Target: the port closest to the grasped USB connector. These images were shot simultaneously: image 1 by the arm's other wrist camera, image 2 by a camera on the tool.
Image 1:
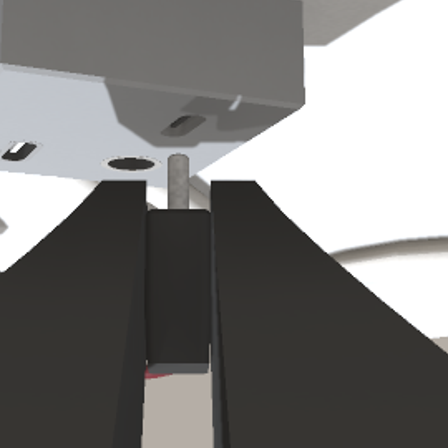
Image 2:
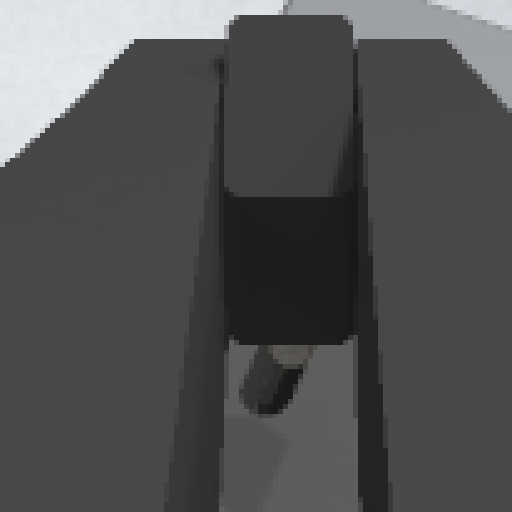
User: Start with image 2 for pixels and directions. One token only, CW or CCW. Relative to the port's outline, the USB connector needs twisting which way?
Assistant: CW
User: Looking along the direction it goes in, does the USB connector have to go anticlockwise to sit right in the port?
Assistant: No
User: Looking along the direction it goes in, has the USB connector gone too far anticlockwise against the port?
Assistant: Yes
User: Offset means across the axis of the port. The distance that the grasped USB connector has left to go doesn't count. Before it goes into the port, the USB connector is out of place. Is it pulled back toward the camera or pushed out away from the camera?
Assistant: Pushed out
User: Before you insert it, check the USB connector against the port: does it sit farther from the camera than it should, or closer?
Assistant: Farther
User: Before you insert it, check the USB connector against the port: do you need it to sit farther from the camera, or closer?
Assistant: Closer
